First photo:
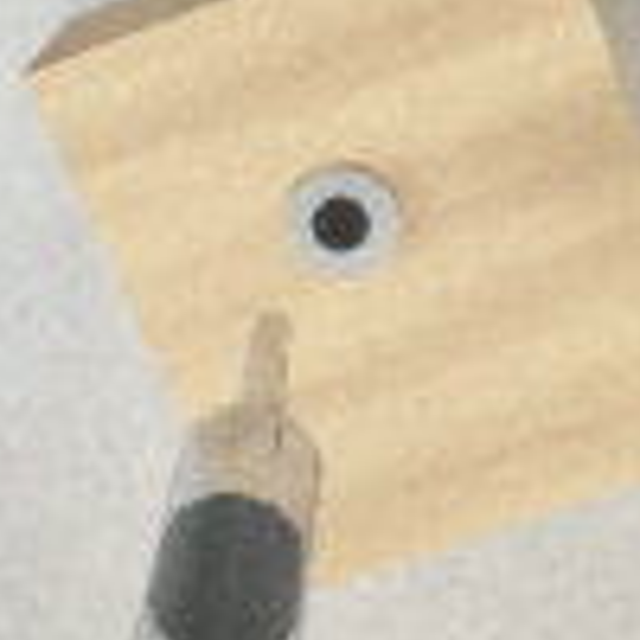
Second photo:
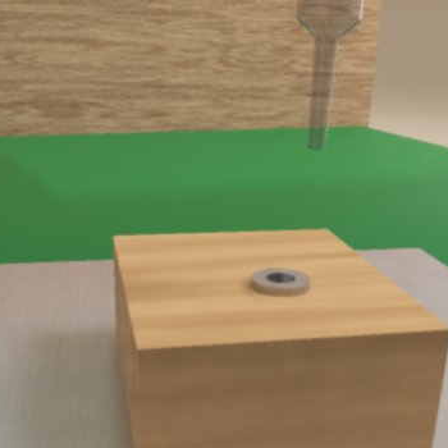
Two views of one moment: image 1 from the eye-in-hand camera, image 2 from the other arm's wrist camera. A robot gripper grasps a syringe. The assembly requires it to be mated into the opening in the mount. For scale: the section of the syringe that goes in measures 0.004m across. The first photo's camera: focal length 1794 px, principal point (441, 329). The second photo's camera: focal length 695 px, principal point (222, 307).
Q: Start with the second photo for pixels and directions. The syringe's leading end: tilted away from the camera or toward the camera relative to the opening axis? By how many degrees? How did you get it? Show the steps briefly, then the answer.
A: If it were straight, the syringe would be seen about 81° from end-on
It's seen about 88° from end-on
Its back end leans 88 - 81 = 7° away from the camera, so its leading end points toward the camera
Answer: 7° toward
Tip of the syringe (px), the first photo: (272, 326)
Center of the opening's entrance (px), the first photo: (341, 224)
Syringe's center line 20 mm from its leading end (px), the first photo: (250, 455)
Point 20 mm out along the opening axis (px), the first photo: (332, 298)
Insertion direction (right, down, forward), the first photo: [-0.02, -0.37, 0.93]
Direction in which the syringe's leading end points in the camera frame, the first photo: [0.00, -0.48, 0.88]
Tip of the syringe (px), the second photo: (316, 148)
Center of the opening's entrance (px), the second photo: (280, 277)
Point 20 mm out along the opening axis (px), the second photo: (287, 174)
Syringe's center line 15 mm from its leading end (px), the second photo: (324, 60)
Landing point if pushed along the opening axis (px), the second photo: (306, 278)
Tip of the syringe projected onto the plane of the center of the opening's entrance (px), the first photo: (291, 231)
